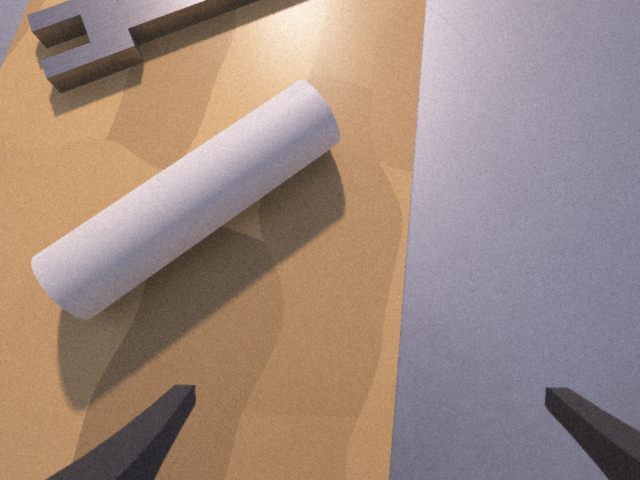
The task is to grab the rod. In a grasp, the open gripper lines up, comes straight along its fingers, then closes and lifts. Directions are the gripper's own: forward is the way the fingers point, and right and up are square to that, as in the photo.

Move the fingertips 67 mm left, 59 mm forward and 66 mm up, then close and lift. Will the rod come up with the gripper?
No

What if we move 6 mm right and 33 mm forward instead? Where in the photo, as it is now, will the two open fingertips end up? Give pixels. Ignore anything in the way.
[245, 344] and [513, 345]
